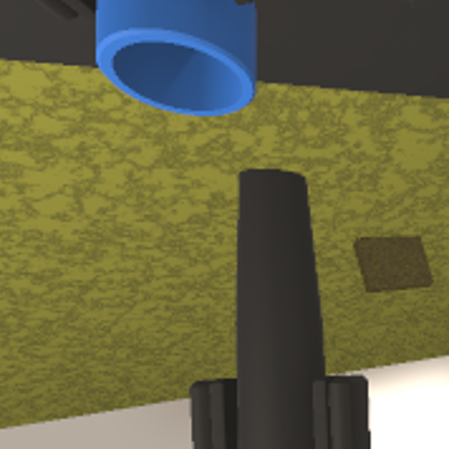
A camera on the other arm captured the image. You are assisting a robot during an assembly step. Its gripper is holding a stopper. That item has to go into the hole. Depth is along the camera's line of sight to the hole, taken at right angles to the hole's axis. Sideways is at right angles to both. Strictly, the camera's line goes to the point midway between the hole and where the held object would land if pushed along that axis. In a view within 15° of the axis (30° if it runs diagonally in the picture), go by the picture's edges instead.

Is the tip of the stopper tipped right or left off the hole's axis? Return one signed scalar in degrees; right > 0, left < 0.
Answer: -2
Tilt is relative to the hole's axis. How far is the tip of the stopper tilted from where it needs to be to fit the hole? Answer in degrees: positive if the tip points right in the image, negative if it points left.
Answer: -2°
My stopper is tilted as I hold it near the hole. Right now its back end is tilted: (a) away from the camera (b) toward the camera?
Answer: a
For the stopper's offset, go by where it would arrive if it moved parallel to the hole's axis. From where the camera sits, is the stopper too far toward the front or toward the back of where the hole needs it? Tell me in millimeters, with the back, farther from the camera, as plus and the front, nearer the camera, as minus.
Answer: +20.9 mm
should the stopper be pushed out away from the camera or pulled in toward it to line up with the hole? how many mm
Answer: pulled in toward the camera, 20.9 mm
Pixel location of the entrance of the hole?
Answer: [180, 79]
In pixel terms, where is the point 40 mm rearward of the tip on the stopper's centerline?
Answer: [284, 429]
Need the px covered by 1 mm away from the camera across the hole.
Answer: 4.8
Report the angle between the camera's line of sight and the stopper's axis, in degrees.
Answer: 76°
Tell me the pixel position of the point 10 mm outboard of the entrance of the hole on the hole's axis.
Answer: [180, 156]
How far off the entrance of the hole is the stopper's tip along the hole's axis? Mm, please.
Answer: 1.1 mm
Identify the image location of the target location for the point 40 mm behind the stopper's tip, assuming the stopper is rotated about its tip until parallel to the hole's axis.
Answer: [278, 430]
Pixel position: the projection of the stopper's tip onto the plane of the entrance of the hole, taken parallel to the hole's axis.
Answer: [273, 170]
